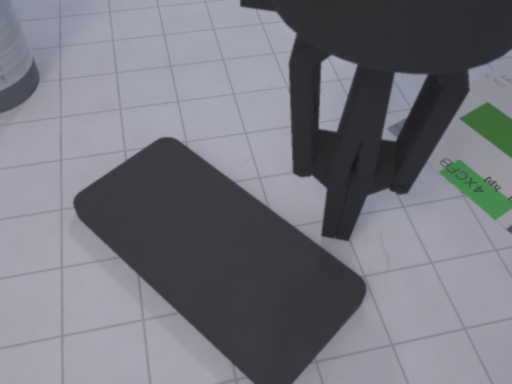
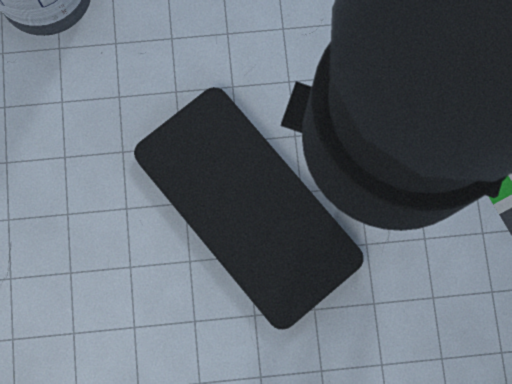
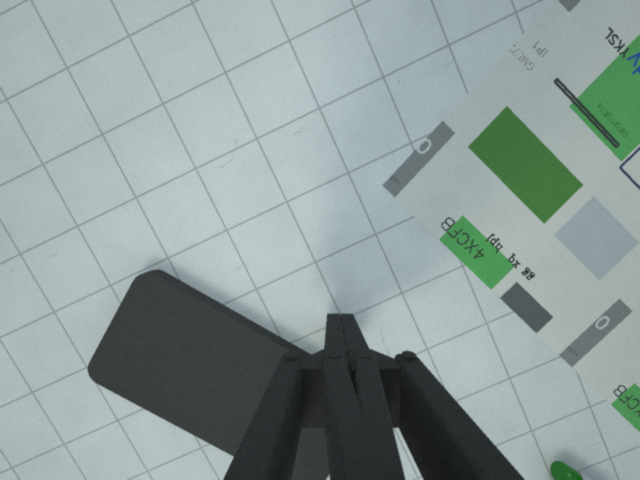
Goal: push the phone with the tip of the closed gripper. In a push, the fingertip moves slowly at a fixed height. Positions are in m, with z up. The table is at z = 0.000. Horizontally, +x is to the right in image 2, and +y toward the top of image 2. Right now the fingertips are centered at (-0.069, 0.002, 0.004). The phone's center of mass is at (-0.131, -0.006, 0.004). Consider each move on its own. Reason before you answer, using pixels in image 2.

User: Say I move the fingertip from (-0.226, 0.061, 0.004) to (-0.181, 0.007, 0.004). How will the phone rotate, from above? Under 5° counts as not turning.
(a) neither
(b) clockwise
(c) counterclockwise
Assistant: Center of mass: (247, 205)
Path: (87, 94) to (161, 183)
Looking along the push, its line passes 0.030 m right of the center of mass.
Pushing on the right turns it counterclockwise.
Answer: c

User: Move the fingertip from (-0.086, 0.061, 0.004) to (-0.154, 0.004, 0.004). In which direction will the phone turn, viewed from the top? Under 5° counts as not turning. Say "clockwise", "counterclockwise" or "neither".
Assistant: Center of mass: (247, 205)
Path: (323, 95) to (207, 188)
Looking along the push, its line passes 0.022 m right of the center of mass.
Pushing on the right turns it counterclockwise.
Answer: counterclockwise
